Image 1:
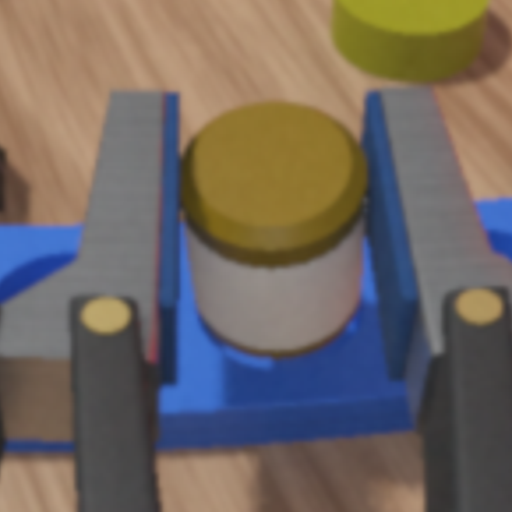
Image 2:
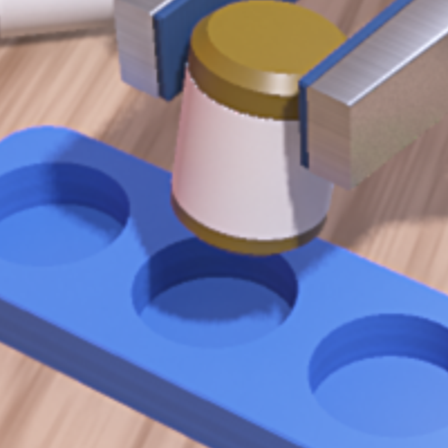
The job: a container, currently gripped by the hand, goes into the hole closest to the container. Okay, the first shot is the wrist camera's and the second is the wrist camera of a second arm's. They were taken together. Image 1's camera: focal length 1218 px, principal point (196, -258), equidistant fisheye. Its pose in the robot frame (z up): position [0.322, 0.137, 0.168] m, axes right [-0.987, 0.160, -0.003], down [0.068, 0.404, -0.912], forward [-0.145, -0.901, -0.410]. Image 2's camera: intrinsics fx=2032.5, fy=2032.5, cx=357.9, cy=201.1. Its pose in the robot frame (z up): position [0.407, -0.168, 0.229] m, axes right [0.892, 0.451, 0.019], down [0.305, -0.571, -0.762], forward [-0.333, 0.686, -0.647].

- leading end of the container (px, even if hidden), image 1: (278, 295)
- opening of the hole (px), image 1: (279, 304)
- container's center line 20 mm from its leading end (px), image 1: (274, 215)
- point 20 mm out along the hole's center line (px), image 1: (285, 214)
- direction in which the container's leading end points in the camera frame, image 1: [0.07, 0.84, 0.54]
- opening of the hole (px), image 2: (215, 289)
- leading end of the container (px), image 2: (247, 215)
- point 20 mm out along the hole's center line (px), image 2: (211, 186)
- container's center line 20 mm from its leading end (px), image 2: (265, 103)
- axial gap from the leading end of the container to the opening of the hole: 10 mm
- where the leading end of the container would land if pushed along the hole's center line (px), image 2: (248, 268)
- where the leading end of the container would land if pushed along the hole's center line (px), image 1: (275, 339)
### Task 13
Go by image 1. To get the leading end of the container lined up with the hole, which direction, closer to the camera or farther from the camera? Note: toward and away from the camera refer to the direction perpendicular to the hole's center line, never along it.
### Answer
farther
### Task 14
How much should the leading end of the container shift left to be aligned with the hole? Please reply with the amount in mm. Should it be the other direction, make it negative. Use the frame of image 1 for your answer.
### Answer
0
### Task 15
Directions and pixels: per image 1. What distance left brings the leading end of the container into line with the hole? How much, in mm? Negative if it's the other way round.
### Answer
0
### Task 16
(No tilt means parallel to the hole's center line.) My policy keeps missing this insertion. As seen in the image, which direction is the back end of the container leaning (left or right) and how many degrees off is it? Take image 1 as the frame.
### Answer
Left, 3 degrees
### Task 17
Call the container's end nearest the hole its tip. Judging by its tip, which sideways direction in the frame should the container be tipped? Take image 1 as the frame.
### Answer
Left
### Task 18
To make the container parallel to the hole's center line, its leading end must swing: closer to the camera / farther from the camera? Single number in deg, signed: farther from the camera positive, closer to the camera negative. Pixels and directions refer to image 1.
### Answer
-9
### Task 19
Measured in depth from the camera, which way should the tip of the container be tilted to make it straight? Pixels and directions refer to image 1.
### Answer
Toward the camera
